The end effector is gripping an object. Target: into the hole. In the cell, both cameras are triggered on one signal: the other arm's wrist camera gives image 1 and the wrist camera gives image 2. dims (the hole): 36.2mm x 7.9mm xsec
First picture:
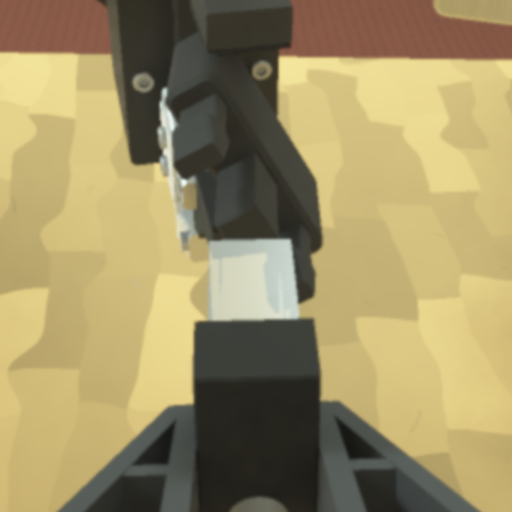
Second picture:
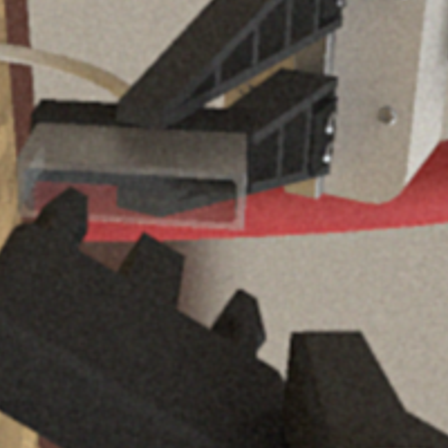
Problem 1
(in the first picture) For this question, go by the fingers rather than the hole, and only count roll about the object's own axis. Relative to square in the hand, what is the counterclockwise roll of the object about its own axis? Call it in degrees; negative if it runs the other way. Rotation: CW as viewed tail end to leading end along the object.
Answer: -30

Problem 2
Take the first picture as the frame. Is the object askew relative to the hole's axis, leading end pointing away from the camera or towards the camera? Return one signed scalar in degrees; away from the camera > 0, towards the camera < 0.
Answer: -1

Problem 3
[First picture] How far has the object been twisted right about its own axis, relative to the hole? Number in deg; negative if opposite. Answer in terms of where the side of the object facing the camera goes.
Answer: -30

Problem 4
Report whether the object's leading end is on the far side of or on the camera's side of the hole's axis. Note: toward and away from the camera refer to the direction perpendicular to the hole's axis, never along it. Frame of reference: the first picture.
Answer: camera's side

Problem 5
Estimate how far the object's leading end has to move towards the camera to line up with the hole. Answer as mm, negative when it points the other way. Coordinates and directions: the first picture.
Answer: -6

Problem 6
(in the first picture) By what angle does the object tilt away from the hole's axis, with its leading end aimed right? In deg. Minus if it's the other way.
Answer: -2
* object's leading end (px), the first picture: [246, 232]
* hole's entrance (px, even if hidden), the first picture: [251, 355]
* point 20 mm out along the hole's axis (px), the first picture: [247, 273]
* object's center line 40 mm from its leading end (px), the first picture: [248, 121]
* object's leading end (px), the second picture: [151, 261]
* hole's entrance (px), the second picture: [128, 195]
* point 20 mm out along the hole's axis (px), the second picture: [113, 250]
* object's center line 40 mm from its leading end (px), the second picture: [112, 429]
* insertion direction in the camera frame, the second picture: [0.12, -0.30, 0.95]
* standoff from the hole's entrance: 23 mm
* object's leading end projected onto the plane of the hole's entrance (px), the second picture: [164, 198]
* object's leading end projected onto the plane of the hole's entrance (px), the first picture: [250, 321]

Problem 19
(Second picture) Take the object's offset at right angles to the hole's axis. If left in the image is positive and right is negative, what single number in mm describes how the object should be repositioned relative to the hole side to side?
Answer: +6 mm
